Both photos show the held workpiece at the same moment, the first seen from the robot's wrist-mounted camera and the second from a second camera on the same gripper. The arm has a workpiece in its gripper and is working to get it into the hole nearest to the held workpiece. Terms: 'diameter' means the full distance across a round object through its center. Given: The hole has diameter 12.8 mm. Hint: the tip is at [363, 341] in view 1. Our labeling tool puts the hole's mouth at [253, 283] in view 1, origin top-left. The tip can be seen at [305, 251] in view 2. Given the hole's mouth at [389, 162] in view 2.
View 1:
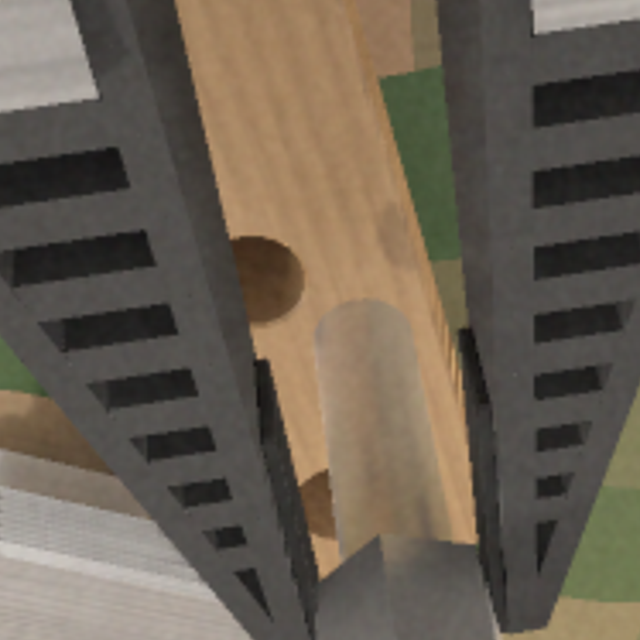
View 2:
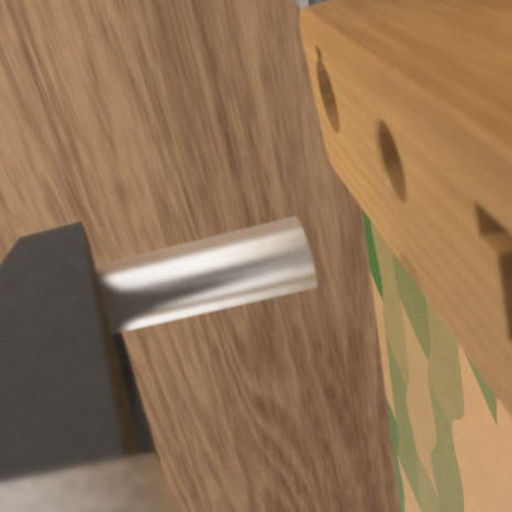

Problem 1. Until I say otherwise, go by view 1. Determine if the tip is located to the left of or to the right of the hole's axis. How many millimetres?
Right, 12 mm
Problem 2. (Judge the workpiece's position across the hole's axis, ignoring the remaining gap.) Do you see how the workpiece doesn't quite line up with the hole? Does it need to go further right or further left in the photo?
It needs to go further left.
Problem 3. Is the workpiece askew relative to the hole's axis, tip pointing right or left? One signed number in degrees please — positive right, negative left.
0
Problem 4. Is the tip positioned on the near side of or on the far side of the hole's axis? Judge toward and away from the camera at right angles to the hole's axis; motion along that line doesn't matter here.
Near side
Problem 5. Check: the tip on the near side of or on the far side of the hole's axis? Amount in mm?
Near side, 1 mm
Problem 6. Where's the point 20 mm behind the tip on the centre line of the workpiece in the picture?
[382, 457]
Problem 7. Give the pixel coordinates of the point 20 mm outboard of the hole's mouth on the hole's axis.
[263, 391]
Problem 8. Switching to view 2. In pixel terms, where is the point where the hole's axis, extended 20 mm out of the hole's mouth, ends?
[254, 195]
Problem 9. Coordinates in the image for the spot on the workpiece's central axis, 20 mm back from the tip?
[182, 280]
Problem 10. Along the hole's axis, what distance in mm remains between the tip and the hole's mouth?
14 mm
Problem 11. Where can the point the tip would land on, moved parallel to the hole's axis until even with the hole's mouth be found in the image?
[400, 230]
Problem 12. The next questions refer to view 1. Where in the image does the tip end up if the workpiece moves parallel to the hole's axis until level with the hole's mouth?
[350, 265]
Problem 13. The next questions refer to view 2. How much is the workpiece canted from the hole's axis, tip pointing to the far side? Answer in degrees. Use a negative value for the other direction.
+1
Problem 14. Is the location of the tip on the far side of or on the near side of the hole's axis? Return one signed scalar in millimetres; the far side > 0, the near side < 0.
+6
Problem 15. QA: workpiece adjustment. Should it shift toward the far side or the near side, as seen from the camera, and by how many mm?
Near side, 6 mm
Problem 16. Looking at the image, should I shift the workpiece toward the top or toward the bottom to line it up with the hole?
Shift it toward the top of the image.
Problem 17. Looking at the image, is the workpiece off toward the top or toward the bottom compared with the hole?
It's off toward the bottom of the image.
